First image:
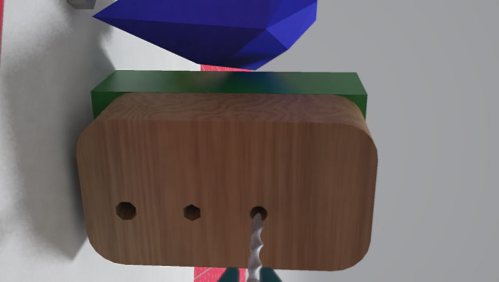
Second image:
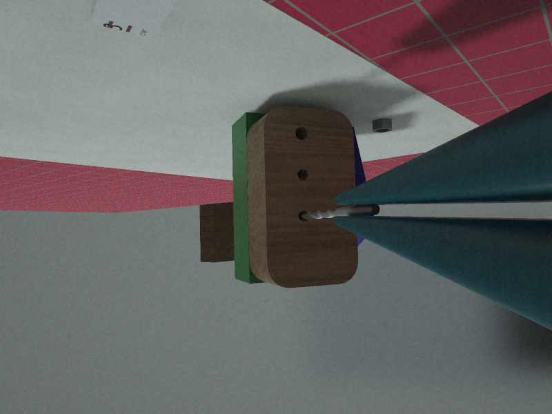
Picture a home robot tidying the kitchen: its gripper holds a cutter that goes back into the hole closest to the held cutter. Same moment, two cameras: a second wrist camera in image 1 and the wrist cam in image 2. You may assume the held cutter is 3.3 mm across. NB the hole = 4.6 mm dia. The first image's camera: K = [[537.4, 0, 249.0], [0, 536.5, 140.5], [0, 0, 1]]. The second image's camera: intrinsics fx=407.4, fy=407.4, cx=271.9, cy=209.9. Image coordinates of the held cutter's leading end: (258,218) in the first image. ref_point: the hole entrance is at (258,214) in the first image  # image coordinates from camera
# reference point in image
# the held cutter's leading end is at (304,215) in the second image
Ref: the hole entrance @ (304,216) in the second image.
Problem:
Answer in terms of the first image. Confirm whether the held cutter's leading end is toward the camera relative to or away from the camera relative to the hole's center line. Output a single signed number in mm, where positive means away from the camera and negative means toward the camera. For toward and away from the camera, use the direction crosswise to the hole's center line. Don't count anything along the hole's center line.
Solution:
0.3

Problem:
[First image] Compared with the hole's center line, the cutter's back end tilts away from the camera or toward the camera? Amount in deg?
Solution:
0 deg

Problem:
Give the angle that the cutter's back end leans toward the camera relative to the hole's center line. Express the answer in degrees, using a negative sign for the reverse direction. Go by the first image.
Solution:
0
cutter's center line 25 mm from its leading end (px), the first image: (253,276)
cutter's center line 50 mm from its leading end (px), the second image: (375,209)
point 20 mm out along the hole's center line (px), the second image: (326,213)
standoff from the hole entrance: 1.5 mm
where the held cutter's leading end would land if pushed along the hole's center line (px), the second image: (303,216)
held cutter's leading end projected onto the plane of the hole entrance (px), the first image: (258,215)
